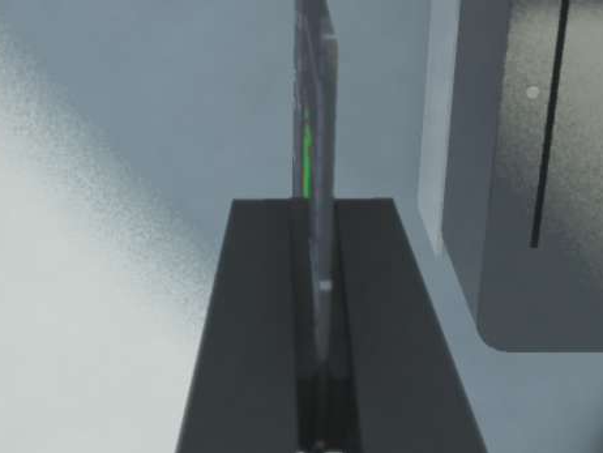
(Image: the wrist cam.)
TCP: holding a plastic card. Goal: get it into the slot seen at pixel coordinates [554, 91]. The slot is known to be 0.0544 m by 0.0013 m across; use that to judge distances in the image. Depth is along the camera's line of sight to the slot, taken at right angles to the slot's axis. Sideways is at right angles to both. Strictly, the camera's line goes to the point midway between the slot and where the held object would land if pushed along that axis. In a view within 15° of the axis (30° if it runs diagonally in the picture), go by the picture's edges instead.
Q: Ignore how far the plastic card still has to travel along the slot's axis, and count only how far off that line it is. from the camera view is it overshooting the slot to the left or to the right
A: to the left
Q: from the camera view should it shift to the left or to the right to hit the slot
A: to the right
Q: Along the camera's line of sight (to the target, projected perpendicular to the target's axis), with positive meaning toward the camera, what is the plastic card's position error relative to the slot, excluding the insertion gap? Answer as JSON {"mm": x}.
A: {"mm": 20.7}
